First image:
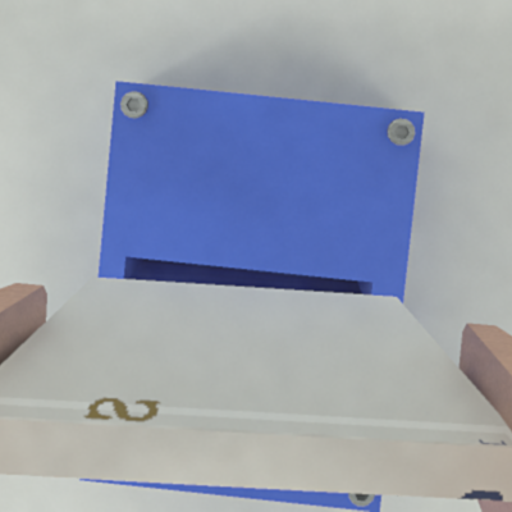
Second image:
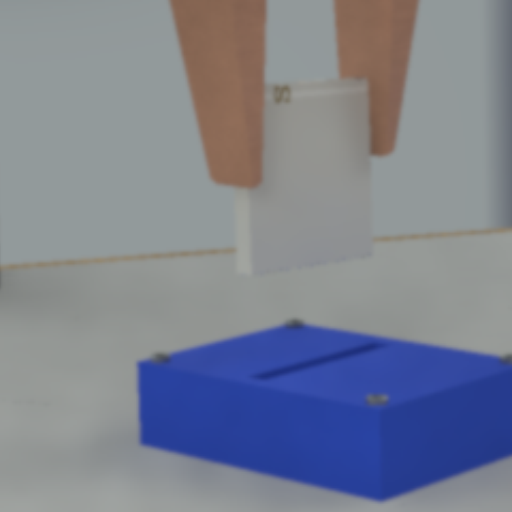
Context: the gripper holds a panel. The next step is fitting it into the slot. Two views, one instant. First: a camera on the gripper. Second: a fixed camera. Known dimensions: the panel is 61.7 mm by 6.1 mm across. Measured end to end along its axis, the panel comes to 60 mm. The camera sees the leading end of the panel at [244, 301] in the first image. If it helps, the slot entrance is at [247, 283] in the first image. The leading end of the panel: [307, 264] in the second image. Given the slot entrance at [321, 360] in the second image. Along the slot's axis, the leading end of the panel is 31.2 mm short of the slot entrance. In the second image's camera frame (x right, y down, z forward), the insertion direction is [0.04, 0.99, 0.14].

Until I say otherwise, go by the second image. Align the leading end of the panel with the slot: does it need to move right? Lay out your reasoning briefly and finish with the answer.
Leading end at [307, 264], slot at [321, 360]
Gap along the axis ≈ 31.2 mm
Pushed straight in, it lands at [309, 358]
Its miss has a component of 11.9 px left
Scale that way ≈ 3.06 px/mm
Offset = 11.9 / 3.06 = 3.9 mm
Final answer: yes
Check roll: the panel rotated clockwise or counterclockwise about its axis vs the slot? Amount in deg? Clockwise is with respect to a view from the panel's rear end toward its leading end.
counterclockwise, 2 degrees
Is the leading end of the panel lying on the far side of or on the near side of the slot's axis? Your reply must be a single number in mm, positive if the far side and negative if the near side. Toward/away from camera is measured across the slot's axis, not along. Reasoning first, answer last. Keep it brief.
The second image: leading end at [307, 264], slot at [321, 360]
The first image: leading end at [244, 301], slot at [247, 283]
Let g be the gap along the axis, d the offset away from the second image's camera, and s the offset to the right in the second image
s ≈ -3.9 mm
In the second image it looks 31.3 mm out along the axis: 0.97 g + 0.23 d = 31.3
In the first image it looks 3.6 mm out along the axis: 0.29 g - 0.68 d + 0.68 s = 3.6
Solving: g = 31.3 mm, d = 4.1 mm
Final answer: 4.1
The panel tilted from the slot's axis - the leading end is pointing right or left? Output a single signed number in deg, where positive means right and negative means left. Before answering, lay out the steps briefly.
Leading end at [307, 264]
50 mm back along its center line: [302, 111]
If it were straight, that would be at [303, 112]
The difference has a component of 0.6 px left
At about 3.1 px/mm, that's 0.6 / 3.1 = 0.2 mm
Its rear end leans asin(0.2 / 50) = 0° that way
Final answer: 0
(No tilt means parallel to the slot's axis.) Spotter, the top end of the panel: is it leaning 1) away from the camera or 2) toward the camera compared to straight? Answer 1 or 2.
1
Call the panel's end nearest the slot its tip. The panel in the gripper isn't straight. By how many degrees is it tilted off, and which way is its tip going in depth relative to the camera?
4°, tip toward the camera
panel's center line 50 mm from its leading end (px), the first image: [242, 417]
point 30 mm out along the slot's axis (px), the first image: [240, 326]
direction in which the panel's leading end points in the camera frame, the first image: [-0.03, 0.00, 1.00]
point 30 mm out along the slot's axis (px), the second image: [319, 270]
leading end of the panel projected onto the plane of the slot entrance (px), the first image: [251, 262]
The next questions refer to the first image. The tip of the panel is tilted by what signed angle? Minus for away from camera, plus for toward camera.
-3°
